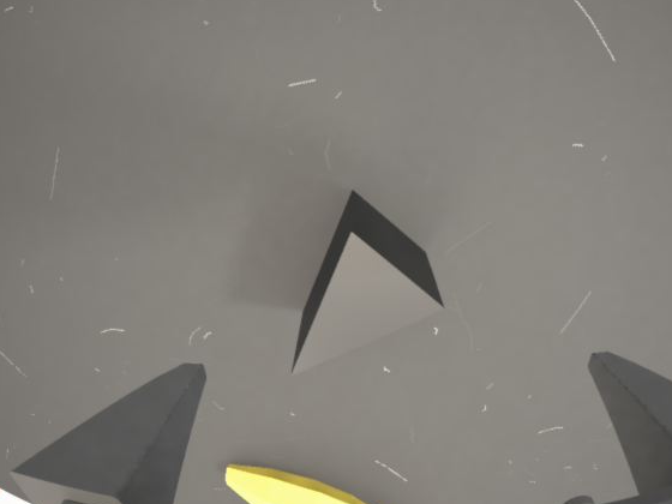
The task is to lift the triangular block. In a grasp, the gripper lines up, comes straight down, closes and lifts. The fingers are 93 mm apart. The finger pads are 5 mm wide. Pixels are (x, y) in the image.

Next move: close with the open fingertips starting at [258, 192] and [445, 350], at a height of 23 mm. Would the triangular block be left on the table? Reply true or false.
false
